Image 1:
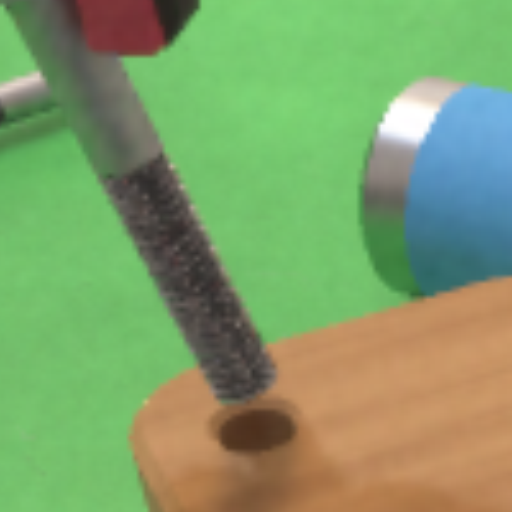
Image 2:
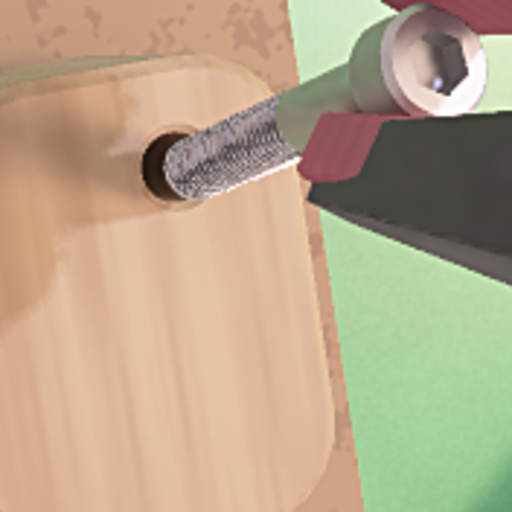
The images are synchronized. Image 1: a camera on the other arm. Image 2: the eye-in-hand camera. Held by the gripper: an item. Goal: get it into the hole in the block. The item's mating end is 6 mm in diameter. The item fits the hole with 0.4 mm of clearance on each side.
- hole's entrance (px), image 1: [255, 423]
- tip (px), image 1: [247, 386]
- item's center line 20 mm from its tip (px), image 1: [139, 178]
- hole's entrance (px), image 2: [177, 167]
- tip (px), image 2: [191, 169]
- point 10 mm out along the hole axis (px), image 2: [214, 173]
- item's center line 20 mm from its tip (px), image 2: [295, 124]
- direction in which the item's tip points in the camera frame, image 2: [-0.37, 0.20, 0.91]
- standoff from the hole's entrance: 3.9 mm
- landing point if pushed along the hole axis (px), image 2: [177, 167]
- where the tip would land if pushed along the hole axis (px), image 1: [255, 423]

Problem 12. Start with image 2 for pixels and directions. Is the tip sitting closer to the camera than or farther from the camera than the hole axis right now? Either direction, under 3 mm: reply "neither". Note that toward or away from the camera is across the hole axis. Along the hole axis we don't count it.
neither

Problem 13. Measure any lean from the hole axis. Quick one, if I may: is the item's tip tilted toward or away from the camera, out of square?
Toward

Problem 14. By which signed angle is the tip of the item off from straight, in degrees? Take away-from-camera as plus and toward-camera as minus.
-4°

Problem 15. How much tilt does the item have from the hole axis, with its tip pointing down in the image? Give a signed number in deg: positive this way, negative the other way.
15

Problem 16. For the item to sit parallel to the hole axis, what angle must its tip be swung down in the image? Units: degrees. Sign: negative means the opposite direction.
-15

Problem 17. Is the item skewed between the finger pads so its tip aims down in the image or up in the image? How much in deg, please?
15 degrees down
